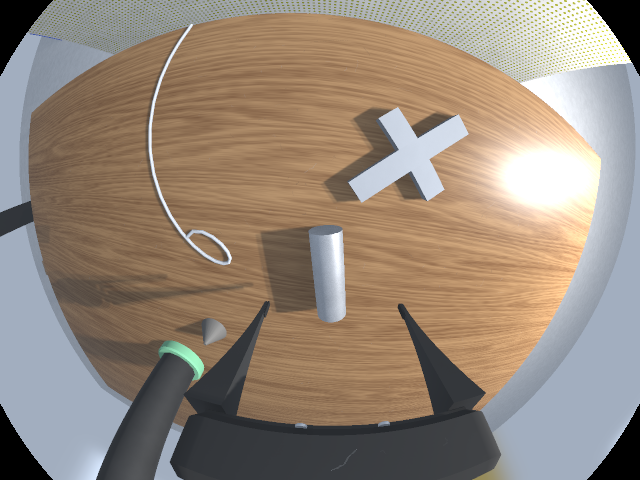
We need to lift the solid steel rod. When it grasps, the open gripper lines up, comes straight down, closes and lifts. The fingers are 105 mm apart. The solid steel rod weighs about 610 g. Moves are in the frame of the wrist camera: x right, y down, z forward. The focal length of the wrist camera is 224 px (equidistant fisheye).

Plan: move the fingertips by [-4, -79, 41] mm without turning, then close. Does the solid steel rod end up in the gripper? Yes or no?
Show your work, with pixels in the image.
Open fingertips: [274, 211] and [382, 214]
Their height above the table: 7 mm
Way in: clear.
Between the pads: nothing. They close 10 mm to the side of it.
Answer: No

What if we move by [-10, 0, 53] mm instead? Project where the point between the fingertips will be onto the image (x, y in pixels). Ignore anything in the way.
[321, 291]

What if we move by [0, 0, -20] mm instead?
[336, 314]
